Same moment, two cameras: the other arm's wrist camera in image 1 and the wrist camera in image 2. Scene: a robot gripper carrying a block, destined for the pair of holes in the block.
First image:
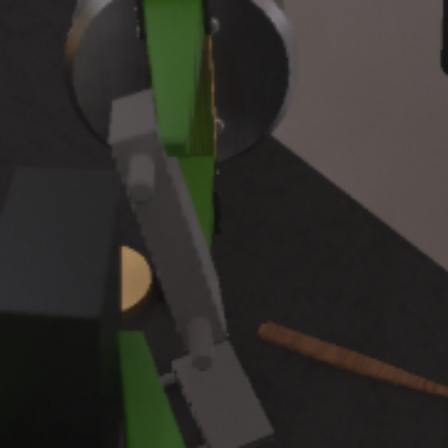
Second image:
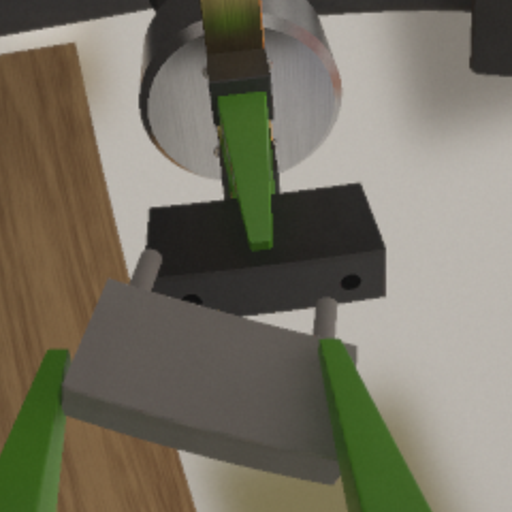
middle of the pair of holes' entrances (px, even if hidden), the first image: (74, 302)
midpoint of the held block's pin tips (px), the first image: (174, 282)
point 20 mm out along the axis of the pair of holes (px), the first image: (87, 232)
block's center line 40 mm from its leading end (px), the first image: (167, 199)
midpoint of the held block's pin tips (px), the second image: (239, 280)
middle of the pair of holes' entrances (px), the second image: (271, 293)
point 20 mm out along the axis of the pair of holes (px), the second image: (279, 348)
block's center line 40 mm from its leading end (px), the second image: (205, 426)
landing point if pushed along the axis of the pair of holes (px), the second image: (236, 242)
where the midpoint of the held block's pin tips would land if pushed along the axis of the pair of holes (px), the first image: (171, 335)
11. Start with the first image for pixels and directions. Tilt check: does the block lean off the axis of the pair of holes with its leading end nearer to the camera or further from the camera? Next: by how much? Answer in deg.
nearer, 13.1°
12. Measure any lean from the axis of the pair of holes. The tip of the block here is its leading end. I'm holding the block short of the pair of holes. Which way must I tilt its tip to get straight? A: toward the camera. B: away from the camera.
B
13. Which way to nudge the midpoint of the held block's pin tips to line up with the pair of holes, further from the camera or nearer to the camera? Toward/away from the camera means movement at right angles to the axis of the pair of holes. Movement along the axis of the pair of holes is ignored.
nearer
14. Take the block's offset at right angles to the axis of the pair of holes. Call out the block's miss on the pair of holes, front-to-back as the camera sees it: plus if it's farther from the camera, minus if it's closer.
+6 mm
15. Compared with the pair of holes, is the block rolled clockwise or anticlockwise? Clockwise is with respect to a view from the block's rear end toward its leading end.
clockwise
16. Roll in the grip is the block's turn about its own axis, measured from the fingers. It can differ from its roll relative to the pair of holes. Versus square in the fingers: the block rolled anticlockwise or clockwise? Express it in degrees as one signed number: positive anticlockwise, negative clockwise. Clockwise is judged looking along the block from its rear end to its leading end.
-13.3
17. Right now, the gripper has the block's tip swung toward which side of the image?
Right
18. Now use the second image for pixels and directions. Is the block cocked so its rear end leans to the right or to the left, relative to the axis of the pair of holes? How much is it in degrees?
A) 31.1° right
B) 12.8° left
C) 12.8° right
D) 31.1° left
B
